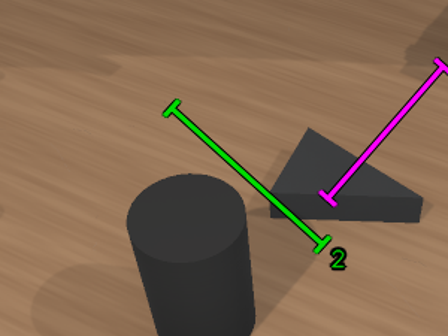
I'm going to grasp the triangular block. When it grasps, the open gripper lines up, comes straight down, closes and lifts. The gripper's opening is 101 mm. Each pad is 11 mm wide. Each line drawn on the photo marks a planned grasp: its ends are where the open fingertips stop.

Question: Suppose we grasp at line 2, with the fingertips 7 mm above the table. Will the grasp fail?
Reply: Yes.
